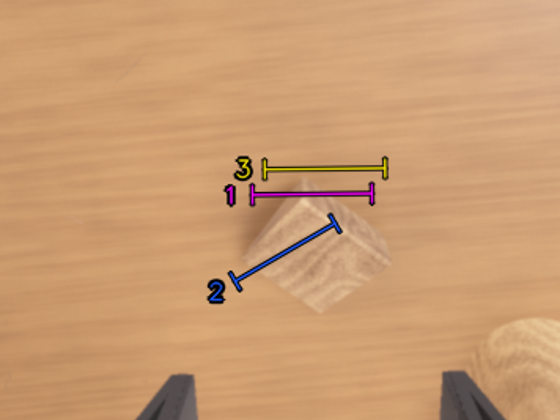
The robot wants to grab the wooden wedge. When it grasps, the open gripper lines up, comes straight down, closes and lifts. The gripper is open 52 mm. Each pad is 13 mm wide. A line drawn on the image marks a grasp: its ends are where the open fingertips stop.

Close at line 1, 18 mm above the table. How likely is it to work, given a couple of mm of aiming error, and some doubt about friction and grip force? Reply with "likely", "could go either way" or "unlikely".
unlikely
